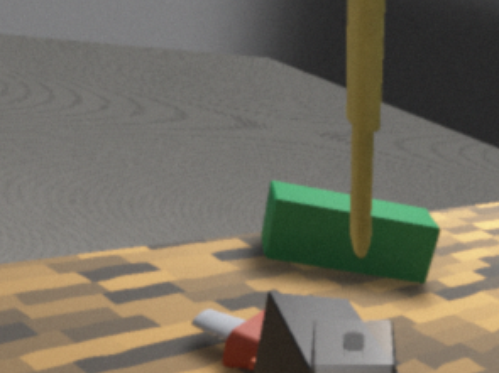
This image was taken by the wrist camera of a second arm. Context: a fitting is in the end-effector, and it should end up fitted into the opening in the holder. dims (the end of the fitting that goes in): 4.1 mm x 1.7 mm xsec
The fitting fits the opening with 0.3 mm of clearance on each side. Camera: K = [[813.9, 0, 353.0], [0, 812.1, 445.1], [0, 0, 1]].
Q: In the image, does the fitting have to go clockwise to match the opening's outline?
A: Yes.

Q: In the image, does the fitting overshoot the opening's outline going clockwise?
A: No.

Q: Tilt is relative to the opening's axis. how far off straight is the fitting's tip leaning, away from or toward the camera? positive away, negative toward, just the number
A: +3°

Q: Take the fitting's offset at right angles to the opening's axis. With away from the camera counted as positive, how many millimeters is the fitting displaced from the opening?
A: 1.0 mm

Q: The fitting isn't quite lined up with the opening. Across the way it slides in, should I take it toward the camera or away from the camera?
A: toward

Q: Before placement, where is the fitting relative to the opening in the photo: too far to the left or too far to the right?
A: It's too far to the right.

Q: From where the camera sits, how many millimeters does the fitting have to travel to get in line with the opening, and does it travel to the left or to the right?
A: 0.7 mm, to the left

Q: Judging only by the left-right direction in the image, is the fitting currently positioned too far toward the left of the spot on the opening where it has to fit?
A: No
